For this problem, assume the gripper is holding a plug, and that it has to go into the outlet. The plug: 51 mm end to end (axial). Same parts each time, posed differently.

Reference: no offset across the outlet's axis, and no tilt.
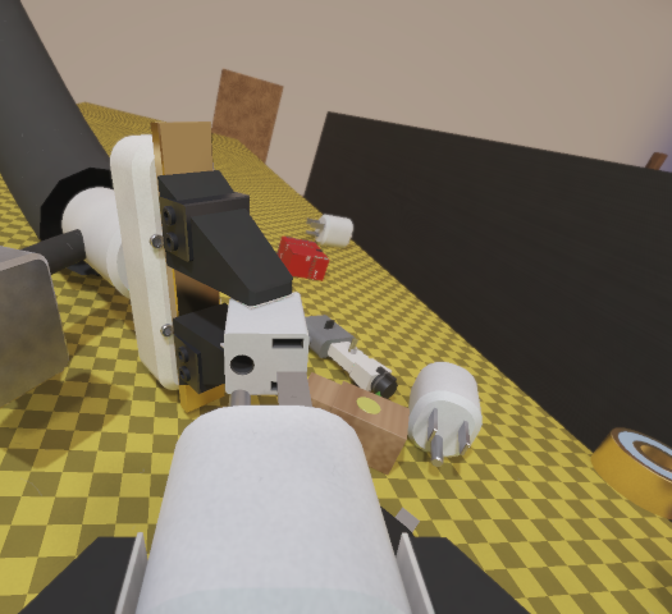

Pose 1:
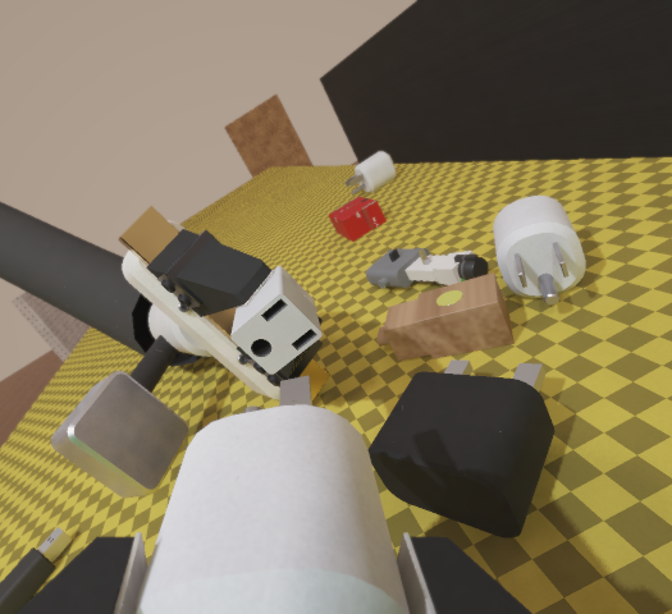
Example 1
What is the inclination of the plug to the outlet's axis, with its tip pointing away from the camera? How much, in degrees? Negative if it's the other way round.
2
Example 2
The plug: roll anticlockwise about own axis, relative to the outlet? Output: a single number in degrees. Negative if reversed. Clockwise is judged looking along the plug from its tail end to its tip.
-28
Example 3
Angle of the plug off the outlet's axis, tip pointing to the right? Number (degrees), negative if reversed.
2
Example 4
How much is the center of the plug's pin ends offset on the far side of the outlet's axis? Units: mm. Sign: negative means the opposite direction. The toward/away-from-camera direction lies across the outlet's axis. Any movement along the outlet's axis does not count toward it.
2.2
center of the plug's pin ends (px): (279, 408)
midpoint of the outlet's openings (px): (276, 336)
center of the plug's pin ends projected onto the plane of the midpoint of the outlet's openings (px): (278, 342)
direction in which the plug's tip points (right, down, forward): [0.06, -0.37, 0.93]
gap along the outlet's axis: 30.0 mm

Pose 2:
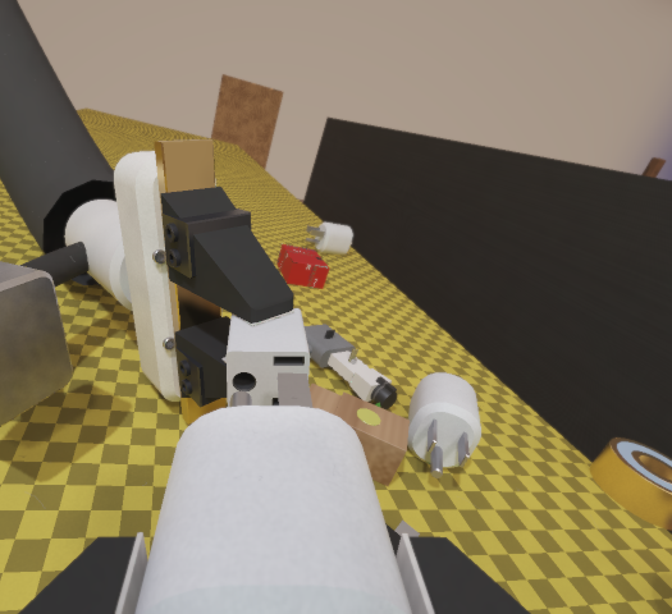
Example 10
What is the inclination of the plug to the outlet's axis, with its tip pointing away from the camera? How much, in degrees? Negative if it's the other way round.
0
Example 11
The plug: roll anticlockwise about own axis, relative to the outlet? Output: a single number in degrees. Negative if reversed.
0
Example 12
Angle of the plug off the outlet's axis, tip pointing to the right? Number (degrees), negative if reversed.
0
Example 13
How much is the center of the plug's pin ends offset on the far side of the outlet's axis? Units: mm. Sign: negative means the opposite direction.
-4.2
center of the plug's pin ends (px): (267, 398)
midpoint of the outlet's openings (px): (267, 382)
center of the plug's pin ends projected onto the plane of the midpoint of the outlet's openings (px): (266, 368)
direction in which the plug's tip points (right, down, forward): [0.00, -0.43, 0.90]
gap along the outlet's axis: 11.8 mm
